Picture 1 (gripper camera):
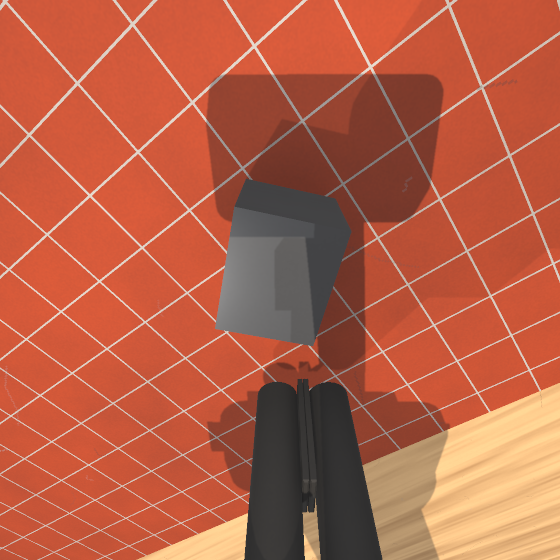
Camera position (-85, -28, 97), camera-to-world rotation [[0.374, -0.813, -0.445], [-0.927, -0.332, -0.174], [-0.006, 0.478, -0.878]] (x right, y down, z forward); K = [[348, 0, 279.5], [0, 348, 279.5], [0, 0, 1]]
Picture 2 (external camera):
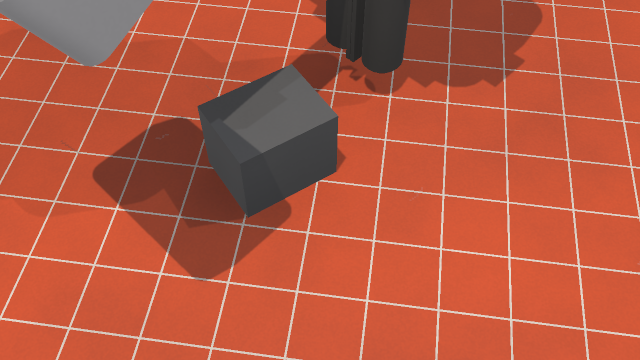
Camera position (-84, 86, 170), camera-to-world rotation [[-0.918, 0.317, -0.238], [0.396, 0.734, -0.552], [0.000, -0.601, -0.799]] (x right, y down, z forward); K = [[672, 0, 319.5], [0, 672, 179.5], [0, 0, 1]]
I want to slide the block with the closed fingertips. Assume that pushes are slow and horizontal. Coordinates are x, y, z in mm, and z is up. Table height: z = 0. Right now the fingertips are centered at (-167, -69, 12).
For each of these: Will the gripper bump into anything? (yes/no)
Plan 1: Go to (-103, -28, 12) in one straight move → yes
